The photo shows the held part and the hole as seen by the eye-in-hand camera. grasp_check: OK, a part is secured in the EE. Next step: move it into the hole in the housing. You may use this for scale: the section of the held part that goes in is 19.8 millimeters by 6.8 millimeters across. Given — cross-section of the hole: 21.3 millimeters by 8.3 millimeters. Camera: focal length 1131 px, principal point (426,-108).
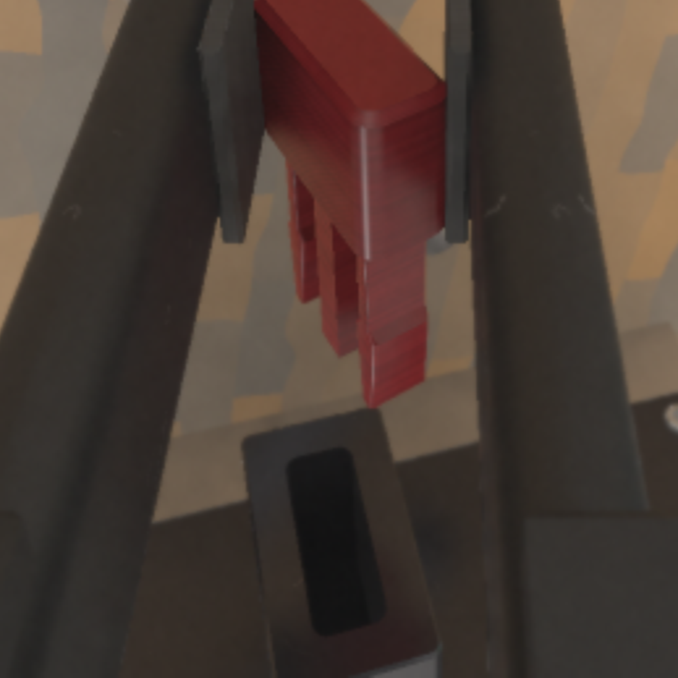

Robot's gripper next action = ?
Twist the part 17° clockwise, as seen from its back end. Shift the part 4.0 mm left and 8.5 mm closer to the camera. Then push it straight in.

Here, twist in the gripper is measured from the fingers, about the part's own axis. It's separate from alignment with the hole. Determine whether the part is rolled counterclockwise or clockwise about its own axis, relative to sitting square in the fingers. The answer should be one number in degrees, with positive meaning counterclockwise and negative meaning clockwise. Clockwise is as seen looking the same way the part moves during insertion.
32

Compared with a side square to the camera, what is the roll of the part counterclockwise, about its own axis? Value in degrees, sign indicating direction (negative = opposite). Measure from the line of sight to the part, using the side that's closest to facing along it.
27

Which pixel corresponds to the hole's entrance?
(333,534)

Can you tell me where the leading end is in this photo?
(358,335)

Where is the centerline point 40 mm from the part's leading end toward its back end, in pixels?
(345,47)

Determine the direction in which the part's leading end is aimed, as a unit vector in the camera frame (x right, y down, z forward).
[0.00, 0.87, 0.50]

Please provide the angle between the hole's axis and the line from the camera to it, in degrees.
31°

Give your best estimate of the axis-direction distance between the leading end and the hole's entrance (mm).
23.0 mm

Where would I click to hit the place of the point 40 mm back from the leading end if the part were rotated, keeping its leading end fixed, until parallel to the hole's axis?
(345,47)

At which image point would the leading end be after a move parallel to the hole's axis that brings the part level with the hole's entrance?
(363,462)
